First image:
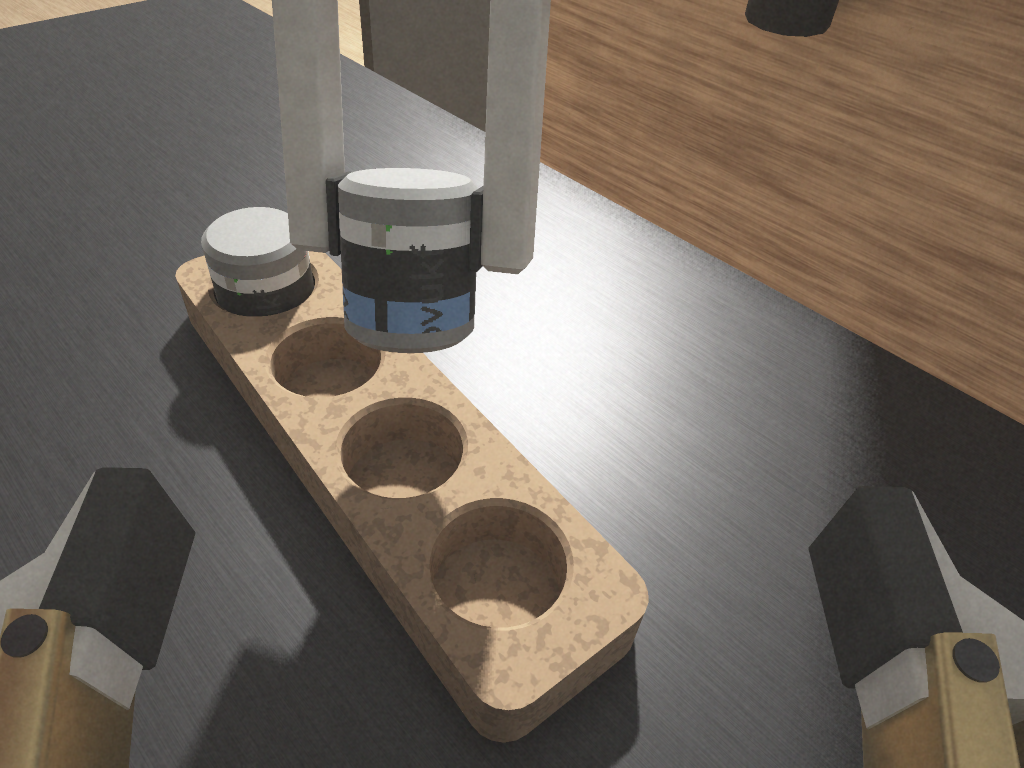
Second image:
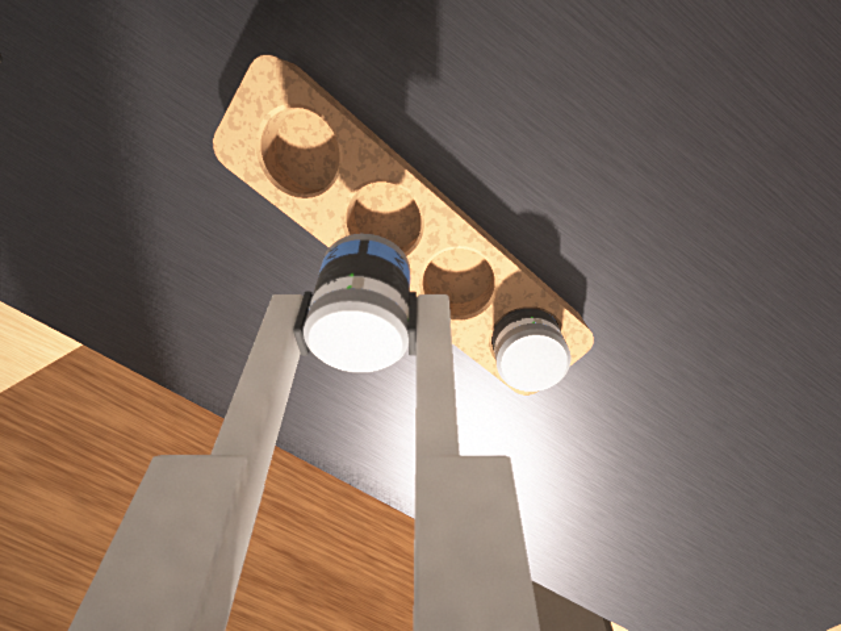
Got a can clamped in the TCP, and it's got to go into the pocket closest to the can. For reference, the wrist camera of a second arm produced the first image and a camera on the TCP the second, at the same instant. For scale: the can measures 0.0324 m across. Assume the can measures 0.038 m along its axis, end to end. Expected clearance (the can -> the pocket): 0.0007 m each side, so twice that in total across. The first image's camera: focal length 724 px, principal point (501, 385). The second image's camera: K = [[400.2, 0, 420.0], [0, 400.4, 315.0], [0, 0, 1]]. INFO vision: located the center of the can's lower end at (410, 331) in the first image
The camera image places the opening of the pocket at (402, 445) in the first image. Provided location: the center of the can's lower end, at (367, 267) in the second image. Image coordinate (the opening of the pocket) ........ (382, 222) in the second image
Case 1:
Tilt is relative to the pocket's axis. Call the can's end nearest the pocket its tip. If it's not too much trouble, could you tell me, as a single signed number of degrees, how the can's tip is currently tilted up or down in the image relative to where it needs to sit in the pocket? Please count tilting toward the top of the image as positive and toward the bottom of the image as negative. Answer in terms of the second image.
+20°
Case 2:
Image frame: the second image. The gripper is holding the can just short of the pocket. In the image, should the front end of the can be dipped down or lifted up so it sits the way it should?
down
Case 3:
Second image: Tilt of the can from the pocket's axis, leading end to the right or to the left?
left
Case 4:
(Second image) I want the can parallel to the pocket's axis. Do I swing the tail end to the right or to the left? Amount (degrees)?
5° left
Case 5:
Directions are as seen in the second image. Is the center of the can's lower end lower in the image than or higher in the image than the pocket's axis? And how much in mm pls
9.5 mm lower
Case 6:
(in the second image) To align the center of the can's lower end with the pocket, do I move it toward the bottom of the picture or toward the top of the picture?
up
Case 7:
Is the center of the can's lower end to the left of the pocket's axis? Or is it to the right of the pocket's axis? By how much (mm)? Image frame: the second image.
0.6 mm left
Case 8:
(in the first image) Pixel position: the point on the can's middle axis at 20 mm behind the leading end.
(409, 254)
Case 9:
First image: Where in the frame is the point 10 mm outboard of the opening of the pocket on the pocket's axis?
(400, 420)
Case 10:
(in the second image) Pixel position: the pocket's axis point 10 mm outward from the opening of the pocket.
(378, 227)
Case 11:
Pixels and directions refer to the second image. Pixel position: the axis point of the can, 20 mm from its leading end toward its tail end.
(361, 304)
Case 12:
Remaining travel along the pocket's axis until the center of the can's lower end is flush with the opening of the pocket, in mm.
33.6 mm
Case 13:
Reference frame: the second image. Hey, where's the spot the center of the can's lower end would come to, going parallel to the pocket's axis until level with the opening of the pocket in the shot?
(382, 243)
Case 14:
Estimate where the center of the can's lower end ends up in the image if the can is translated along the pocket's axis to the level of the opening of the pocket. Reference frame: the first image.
(414, 420)
